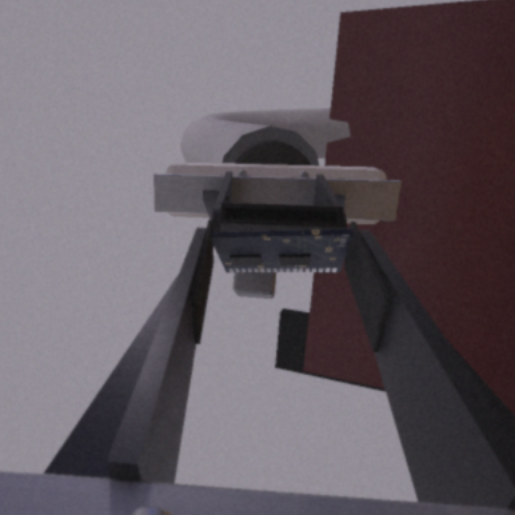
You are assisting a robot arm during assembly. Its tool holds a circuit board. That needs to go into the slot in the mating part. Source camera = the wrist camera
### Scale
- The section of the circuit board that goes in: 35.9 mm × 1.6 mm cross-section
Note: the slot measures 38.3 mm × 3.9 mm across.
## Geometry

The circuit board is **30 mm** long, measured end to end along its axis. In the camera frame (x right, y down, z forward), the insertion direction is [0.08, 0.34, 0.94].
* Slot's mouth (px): [281, 214]
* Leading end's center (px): [281, 270]
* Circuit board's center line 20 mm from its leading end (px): [279, 247]
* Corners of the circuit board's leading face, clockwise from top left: [226, 268], [339, 267], [340, 272], [226, 272]
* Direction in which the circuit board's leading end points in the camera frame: [0.18, 0.34, 0.92]

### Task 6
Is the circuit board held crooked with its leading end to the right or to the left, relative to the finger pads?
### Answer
Right

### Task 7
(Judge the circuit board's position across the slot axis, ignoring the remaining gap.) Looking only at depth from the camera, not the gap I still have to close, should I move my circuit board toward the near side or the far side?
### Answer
Toward the far side.

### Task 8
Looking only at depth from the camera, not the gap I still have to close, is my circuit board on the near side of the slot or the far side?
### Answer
It's on the near side.

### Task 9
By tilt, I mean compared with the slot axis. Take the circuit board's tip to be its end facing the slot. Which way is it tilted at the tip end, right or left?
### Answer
right

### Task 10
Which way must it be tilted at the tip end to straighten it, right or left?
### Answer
left

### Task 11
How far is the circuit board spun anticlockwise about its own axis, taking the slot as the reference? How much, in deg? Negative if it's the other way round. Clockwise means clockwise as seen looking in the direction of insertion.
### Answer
1
